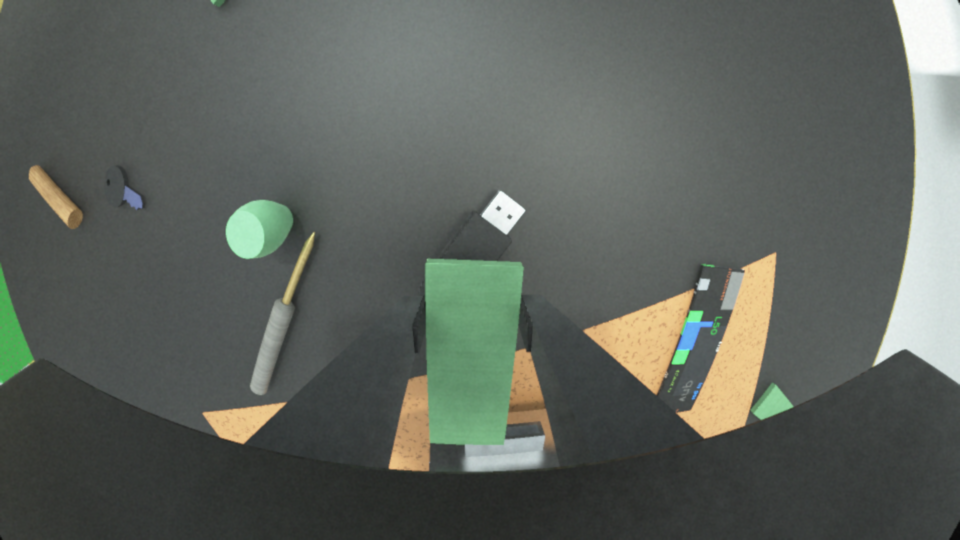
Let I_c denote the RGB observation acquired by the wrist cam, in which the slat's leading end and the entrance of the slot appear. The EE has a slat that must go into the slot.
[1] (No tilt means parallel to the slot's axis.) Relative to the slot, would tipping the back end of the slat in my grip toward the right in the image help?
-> No

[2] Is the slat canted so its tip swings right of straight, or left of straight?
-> Left

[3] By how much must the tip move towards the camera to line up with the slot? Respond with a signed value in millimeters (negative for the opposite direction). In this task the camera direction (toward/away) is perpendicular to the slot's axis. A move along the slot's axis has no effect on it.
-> -7.3

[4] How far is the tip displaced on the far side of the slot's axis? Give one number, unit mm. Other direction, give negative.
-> -7.3

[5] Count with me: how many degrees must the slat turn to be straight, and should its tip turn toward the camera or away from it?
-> 2 degrees, away from the camera.

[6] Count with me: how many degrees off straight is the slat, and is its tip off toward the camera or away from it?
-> 2 degrees, toward the camera.

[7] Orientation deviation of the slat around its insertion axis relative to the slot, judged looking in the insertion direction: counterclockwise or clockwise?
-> clockwise

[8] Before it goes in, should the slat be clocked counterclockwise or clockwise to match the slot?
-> counterclockwise

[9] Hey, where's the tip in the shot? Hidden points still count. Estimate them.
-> [466, 440]

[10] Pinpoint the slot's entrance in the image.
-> [504, 431]

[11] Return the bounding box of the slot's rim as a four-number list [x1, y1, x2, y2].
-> [468, 424, 539, 438]

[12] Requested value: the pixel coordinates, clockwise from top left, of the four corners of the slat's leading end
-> [431, 434], [502, 436], [503, 445], [429, 443]

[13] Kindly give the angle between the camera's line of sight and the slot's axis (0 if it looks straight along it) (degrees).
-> 44°

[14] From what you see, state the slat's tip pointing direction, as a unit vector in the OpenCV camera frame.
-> [-0.04, 0.96, 0.27]

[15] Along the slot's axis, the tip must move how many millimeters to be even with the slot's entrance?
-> 2.1 mm

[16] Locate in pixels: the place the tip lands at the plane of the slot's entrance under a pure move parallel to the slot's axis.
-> [467, 443]

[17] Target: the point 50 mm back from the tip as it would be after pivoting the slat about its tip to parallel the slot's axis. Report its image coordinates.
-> [464, 332]
